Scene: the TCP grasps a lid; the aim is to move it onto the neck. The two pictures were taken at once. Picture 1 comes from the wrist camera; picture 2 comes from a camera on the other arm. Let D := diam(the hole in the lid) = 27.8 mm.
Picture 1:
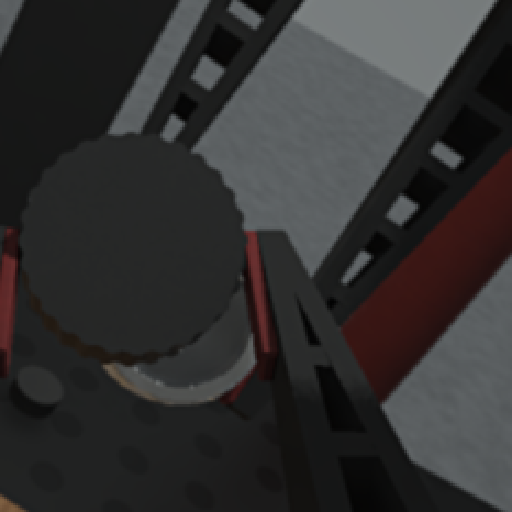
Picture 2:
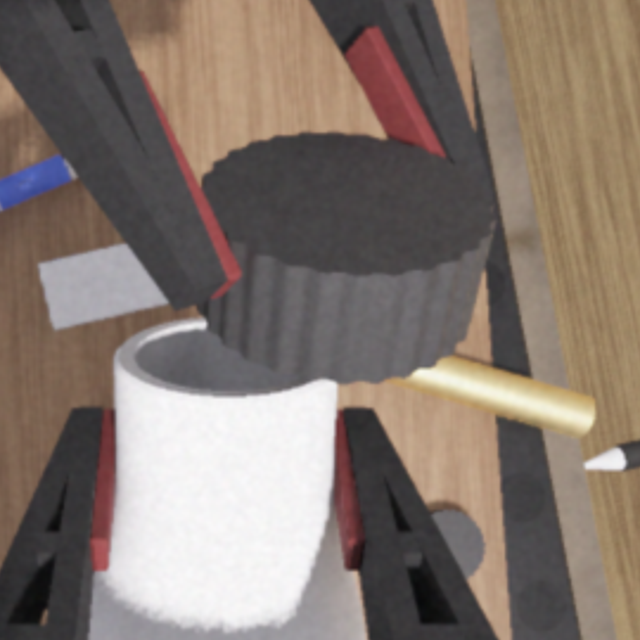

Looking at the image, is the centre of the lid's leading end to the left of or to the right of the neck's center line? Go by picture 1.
left
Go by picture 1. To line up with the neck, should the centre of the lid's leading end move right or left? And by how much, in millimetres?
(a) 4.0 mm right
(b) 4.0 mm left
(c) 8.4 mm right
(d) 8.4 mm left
c
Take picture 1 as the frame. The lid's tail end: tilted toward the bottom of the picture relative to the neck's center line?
no
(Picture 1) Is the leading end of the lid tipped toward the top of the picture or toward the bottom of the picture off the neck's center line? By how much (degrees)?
down, 13.0 degrees
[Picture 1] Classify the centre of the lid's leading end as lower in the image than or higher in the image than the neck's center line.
higher
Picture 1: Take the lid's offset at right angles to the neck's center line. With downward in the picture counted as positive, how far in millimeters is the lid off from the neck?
-8.8 mm
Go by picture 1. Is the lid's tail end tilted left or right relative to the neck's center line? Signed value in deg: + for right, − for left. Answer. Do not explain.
7.6
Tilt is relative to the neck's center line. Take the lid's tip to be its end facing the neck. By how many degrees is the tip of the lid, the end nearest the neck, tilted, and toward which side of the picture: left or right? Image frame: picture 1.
7.6° to the left
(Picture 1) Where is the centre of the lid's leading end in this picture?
(126, 261)
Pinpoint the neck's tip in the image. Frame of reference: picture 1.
(182, 317)
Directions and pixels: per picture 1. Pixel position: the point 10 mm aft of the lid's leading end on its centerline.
(132, 245)
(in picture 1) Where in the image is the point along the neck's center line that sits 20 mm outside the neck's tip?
(183, 326)
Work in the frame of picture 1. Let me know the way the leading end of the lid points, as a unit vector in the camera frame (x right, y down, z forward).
[-0.07, 0.25, 0.97]
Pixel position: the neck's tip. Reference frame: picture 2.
(225, 353)
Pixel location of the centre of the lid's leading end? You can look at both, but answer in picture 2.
(331, 299)
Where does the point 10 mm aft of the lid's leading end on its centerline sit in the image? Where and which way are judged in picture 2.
(342, 222)
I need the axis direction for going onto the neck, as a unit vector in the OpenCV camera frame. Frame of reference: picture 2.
[0.00, 0.90, 0.44]
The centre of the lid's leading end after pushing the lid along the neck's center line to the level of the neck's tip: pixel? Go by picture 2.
(327, 360)
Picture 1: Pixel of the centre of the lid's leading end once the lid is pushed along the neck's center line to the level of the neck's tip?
(128, 261)
